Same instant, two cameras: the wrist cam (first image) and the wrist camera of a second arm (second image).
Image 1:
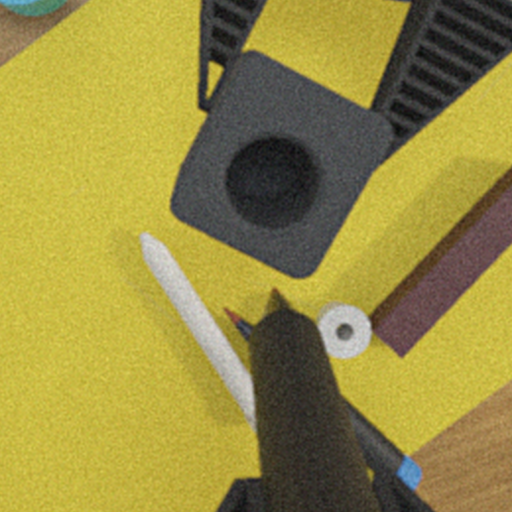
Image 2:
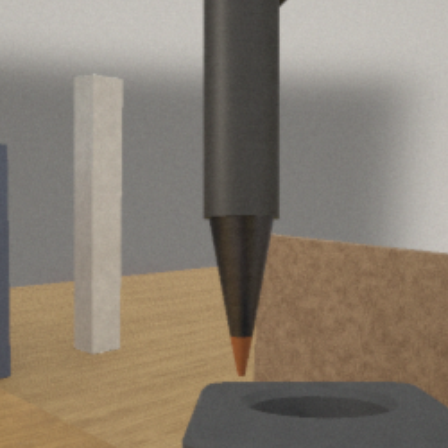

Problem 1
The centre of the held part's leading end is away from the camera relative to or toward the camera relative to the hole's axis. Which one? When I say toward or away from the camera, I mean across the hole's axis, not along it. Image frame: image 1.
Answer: away
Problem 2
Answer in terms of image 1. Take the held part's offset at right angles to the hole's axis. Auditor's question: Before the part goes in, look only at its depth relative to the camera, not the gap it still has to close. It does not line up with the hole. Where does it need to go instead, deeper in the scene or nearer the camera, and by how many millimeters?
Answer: Nearer the camera, 26 mm
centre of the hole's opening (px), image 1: (272, 184)
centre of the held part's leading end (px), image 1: (274, 289)
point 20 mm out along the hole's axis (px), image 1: (278, 204)
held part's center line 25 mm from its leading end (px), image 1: (282, 330)
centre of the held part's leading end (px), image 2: (241, 375)
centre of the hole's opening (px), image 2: (319, 400)
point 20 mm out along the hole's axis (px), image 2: (319, 283)
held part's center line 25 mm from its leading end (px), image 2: (241, 254)
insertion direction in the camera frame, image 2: [0.00, 1.00, 0.00]
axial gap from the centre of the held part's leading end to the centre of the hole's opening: 0 mm
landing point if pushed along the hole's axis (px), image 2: (241, 377)
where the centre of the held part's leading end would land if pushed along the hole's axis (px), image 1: (274, 288)
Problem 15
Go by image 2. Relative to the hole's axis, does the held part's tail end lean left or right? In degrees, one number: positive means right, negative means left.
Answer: 0
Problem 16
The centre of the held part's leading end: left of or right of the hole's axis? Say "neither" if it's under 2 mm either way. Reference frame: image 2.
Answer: left
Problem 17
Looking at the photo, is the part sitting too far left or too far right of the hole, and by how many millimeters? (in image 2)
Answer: Too far left, 14 mm
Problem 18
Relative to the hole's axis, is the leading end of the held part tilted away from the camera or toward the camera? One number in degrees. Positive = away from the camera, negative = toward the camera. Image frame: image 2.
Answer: 0
